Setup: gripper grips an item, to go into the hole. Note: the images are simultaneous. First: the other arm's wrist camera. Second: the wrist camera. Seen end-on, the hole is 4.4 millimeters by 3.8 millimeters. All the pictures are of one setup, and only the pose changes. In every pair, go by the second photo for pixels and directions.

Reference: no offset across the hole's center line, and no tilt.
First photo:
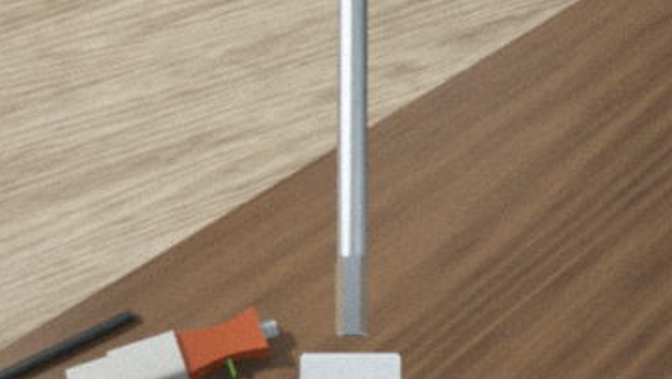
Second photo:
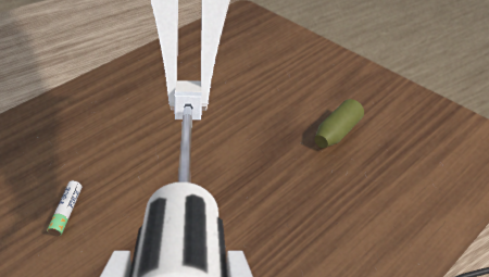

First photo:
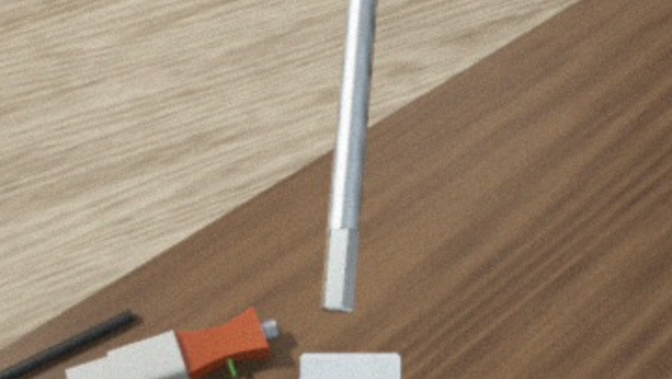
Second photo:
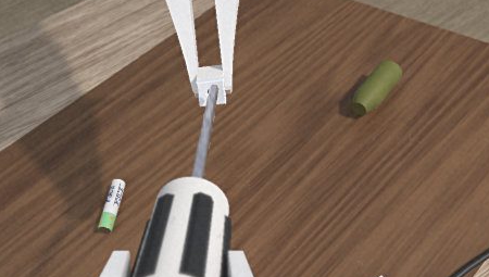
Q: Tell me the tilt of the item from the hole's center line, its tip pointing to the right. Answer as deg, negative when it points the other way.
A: 4
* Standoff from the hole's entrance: 5.3 mm

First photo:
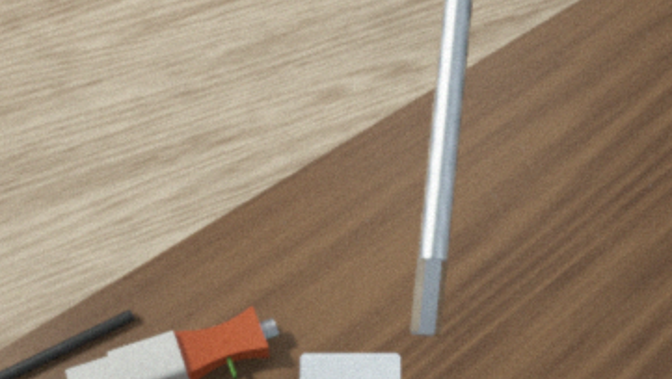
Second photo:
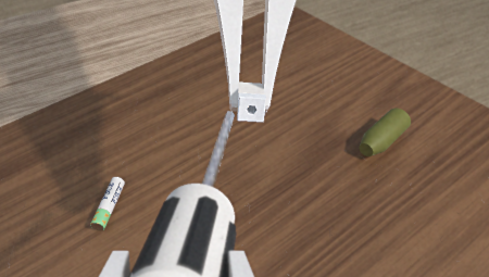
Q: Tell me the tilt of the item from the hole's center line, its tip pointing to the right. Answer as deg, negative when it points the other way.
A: 6
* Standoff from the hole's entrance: 2.6 mm

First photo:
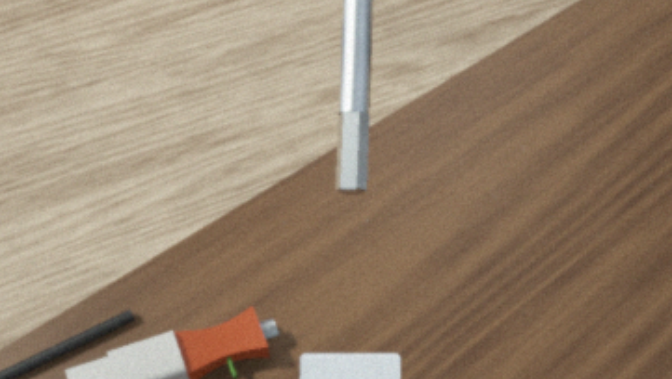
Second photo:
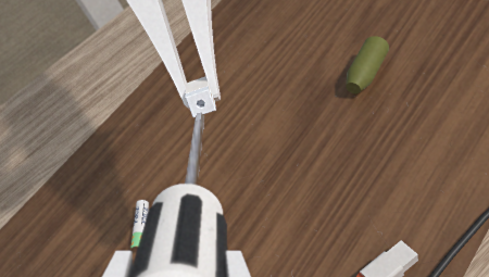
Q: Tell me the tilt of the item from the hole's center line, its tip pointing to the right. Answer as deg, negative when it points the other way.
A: 3
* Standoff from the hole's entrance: 20.8 mm

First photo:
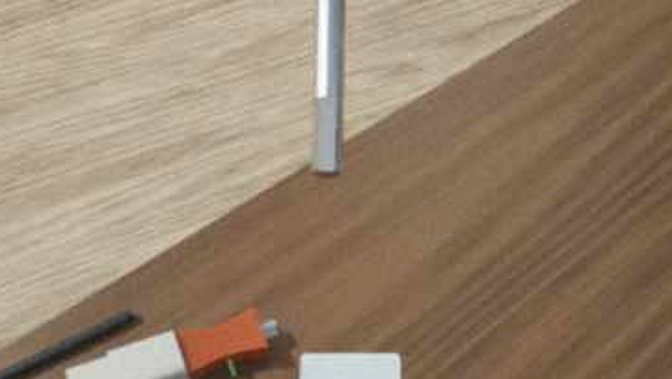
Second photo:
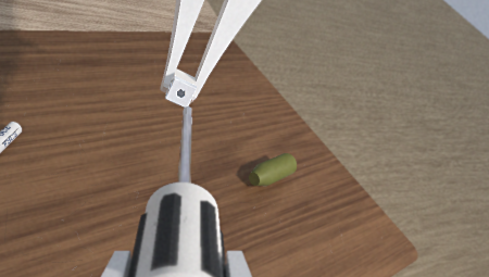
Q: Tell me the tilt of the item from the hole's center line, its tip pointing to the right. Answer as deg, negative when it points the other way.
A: 2
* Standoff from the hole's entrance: 23.5 mm

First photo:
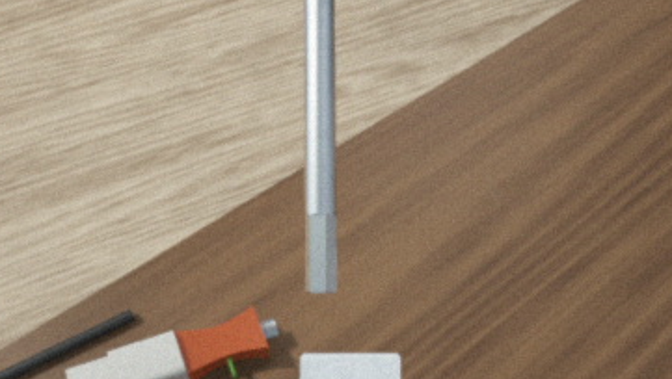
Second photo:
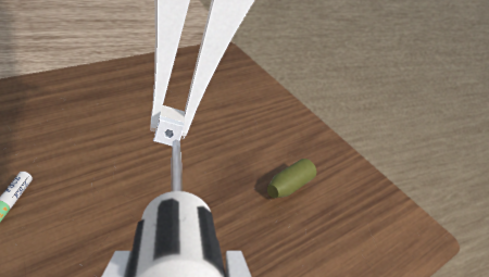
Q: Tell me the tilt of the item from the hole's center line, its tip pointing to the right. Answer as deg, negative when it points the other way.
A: -1
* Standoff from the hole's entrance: 8.0 mm
